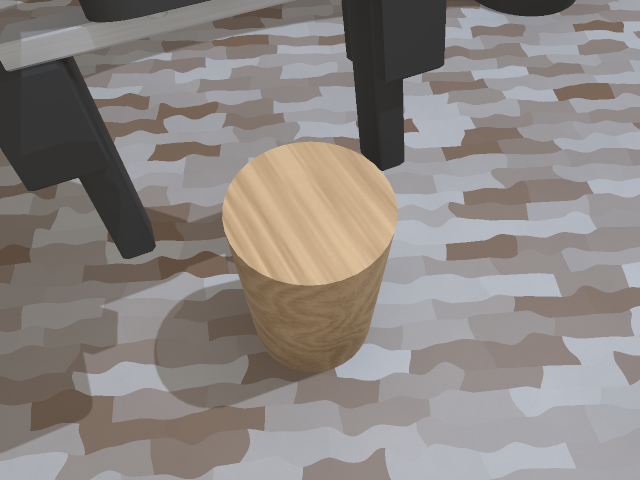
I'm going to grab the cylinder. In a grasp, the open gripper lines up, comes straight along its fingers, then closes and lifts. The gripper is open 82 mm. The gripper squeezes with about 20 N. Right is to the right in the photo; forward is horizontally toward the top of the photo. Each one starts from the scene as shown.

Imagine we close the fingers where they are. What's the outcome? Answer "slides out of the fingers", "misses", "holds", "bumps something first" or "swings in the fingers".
slides out of the fingers

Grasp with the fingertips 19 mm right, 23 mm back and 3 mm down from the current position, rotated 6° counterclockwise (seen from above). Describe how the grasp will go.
It's held firmly, and lifts cleanly.

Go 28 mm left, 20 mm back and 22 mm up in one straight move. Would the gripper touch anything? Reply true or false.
true

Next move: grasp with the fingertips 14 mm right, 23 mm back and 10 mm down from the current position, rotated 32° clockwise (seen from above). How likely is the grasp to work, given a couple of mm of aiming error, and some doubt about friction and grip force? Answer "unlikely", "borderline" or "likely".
likely

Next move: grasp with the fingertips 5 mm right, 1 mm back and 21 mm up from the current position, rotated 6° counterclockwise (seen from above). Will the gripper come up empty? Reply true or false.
true

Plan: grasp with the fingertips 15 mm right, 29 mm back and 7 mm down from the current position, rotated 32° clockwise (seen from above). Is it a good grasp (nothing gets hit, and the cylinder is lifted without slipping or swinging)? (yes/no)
yes
